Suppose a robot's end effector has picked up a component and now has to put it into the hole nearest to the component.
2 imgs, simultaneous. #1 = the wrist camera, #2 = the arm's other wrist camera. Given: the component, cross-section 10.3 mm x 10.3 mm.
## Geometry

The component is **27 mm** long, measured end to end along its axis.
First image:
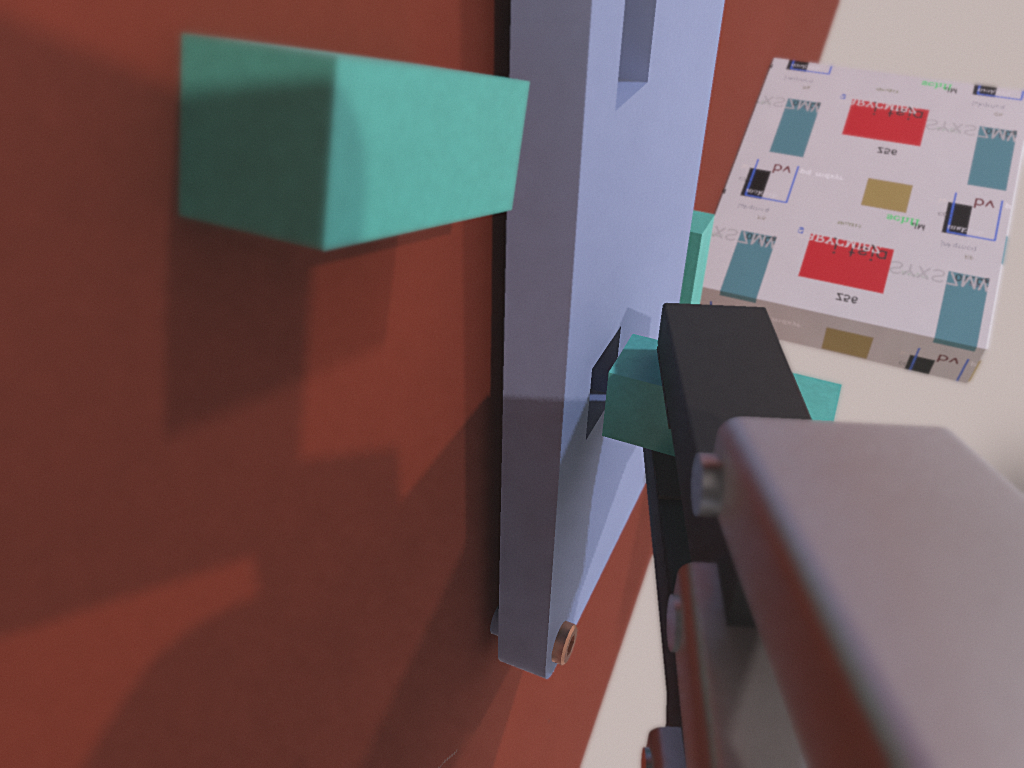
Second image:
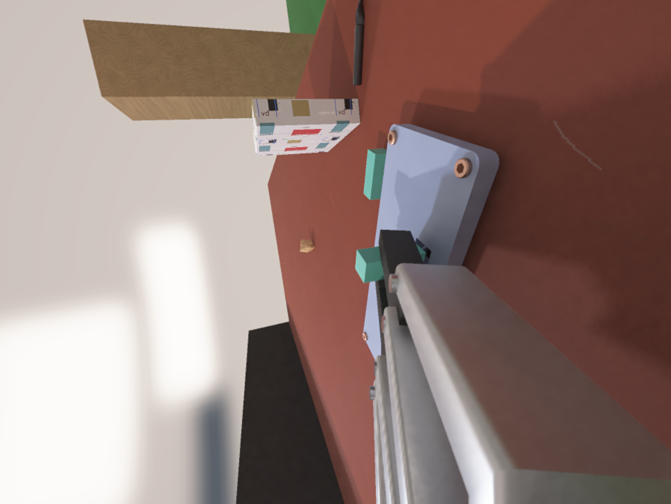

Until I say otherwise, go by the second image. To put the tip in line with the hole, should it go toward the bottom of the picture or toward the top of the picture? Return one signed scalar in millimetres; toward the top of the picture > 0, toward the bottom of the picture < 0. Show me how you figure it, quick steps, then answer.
Tip at [417, 256], hole at [420, 254]
Gap along the axis ≈ 1.9 mm
Pushed straight in, it lands at [420, 255]
Its miss has a component of 0.6 px toward the bottom of the picture
Scale that way ≈ 2.22 px/mm
Offset = 0.6 / 2.22 = 0.3 mm
=> 0.3
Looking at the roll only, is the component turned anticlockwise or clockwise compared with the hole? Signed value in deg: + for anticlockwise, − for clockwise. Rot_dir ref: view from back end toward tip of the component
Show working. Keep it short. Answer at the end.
Across its tip, its midline runs from [414, 265] to [419, 246]
Matched to the hole, that would run from [414, 265] to [419, 246]
So it's rolled about 0°
=> 0
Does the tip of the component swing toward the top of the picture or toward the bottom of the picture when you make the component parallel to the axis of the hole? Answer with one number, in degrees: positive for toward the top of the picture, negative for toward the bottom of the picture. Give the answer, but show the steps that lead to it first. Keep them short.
Tip at [417, 256]
20 mm back along its center line: [376, 263]
If it were straight, that would be at [376, 263]
The difference has a component of 0.4 px toward the top of the picture
At about 2.33 px/mm, that's 0.4 / 2.33 = 0.2 mm
Its back end leans asin(0.2 / 20) = 1° that way, so its tip points toward the bottom of the picture
=> 1
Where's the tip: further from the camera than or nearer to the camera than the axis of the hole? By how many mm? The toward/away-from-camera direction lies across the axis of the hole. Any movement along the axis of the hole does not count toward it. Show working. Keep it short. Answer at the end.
The second image: tip at [417, 256], hole at [420, 254]
The first image: tip at [617, 384], hole at [603, 382]
Let g be the gap along the axis, d the offset away from the second image's camera, and s the offset downward in the second image
s ≈ 0.3 mm
In the second image it looks 1.7 mm out along the axis: 0.84 g + 0.55 d = 1.7
In the first image it looks -0.3 mm across the axis (down is positive): -0.97 d - 0.24 s = -0.3
Solving: g = 1.9 mm, d = 0.2 mm
=> 0.2 mm further
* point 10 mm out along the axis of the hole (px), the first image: [675, 401]
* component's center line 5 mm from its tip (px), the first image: [653, 393]
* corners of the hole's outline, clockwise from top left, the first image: [621, 325], [613, 394], [585, 440], [592, 368]
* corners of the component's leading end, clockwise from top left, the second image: [413, 240], [426, 253], [420, 272], [408, 258]
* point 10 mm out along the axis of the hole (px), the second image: [401, 258]
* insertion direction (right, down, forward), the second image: [0.95, -0.16, 0.27]
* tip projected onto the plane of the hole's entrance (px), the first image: [603, 380]
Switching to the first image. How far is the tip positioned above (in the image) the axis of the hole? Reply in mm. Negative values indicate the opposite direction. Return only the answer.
0.3
